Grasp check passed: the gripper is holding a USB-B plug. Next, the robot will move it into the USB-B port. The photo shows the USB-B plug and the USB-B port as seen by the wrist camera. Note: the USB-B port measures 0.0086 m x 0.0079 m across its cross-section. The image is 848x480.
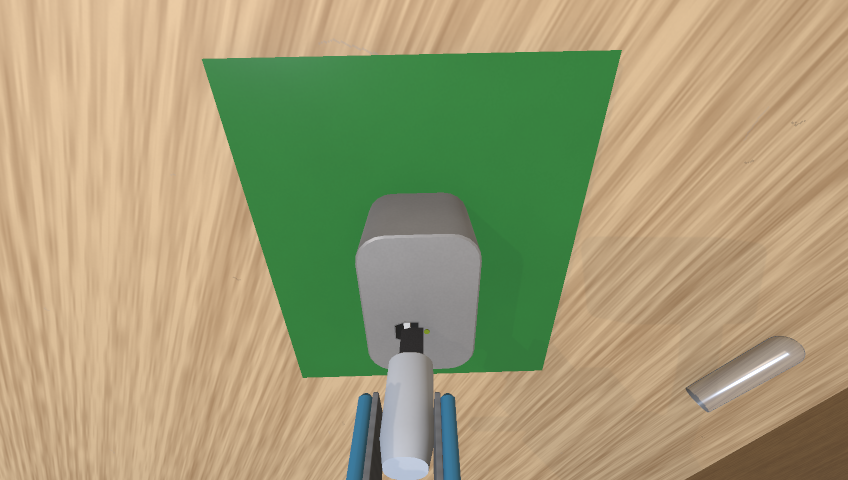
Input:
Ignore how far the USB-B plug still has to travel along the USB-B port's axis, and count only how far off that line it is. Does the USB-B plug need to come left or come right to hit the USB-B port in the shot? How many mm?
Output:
Left, 2 mm

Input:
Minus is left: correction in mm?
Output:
-2 mm

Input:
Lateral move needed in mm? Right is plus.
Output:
-2 mm

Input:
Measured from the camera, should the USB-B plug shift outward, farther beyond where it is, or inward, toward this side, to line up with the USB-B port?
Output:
Outward

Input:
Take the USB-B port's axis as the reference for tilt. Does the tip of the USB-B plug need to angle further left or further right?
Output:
Further left

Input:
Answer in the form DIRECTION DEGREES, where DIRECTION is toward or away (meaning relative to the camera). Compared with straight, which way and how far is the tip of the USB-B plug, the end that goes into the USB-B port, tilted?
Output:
toward 2.1

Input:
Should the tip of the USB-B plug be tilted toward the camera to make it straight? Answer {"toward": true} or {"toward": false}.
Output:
{"toward": false}

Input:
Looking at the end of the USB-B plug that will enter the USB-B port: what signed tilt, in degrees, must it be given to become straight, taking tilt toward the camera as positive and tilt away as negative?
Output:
-2.1°
